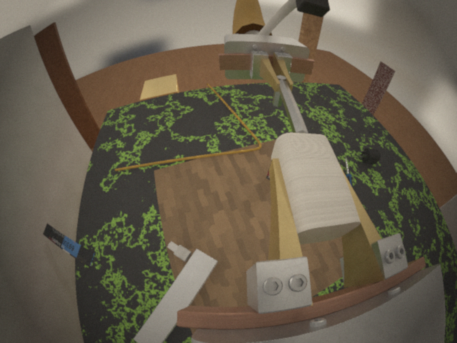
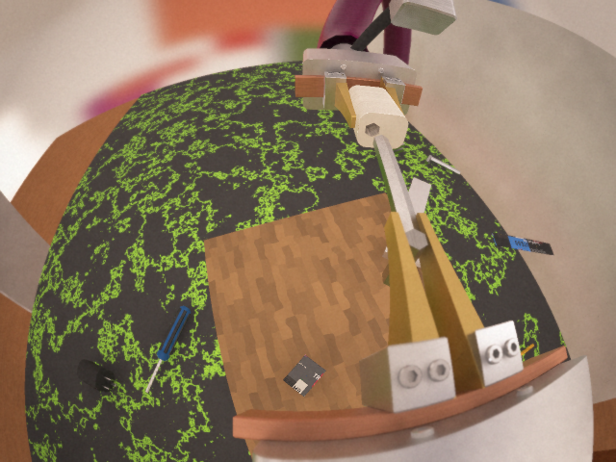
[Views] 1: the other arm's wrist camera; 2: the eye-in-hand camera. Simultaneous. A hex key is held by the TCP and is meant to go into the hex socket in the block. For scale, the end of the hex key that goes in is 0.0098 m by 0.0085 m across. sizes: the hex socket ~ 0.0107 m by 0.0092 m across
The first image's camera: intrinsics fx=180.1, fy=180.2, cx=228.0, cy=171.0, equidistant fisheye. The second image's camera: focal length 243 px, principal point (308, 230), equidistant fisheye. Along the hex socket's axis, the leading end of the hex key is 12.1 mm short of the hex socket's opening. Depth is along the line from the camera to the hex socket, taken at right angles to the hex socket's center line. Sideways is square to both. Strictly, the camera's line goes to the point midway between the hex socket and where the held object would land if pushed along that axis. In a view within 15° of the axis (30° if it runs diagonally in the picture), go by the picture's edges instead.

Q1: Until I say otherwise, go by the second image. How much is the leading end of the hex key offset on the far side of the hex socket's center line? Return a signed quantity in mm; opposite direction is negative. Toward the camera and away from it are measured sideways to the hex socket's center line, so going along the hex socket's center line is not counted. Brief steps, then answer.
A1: The second image: tip at (380, 140), hex socket at (372, 129)
The first image: tip at (301, 136), hex socket at (310, 149)
Let g be the gap along the axis, d the offset away from the second image's camera, and s the offset to the right in the second image
s ≈ 1.9 mm
In the second image it looks 7.7 mm out along the axis: 0.53 g + 0.85 d - 0.01 s = 7.7
In the first image it looks 10.1 mm out along the axis: 0.78 g - 0.27 d + 0.56 s = 10.1
Solving: g = 12.1 mm, d = 1.5 mm
Answer: 1.5
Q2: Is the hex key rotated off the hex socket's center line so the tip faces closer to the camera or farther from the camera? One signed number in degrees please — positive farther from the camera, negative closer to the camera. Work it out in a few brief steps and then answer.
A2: Tip at (380, 140)
50 mm back along its center line: (399, 198)
If it were straight, that would be at (403, 200)
The difference has a component of 3.3 px closer to the camera
At about 1.44 px/mm, that's 3.3 / 1.44 = 2.3 mm
Its tail end leans asin(2.3 / 50) = 3° that way, so its tip points farther from the camera
Answer: 3
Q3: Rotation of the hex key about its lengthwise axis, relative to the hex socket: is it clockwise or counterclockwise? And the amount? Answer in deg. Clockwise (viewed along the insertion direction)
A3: Clockwise, 1°
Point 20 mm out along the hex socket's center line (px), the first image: (301, 127)
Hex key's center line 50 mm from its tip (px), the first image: (286, 95)
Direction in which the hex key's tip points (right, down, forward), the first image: [-0.04, 0.82, -0.58]
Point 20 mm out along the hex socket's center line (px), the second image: (379, 147)
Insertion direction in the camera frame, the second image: [0.00, -0.80, 0.60]
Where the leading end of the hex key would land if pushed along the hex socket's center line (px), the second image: (375, 130)
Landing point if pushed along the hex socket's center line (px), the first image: (306, 149)
